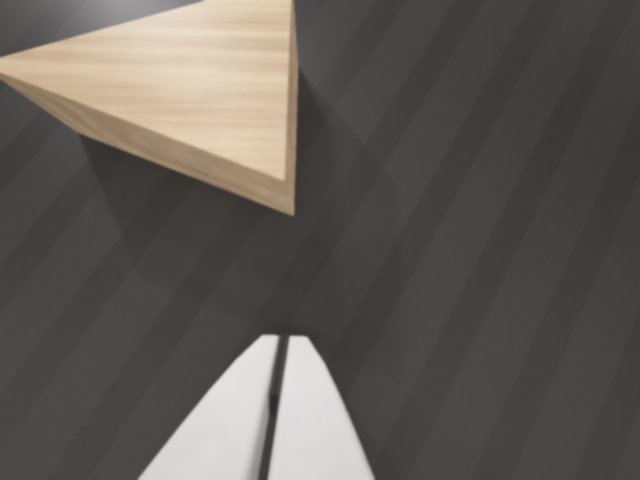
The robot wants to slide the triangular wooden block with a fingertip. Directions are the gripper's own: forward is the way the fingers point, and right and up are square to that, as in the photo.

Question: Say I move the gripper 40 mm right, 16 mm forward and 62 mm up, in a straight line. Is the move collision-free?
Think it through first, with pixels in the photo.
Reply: Path of the gripper's tip: [284, 344] to [406, 166]
Height above the table: 7 mm to 25 mm
Nothing is in the way.
Answer: Yes
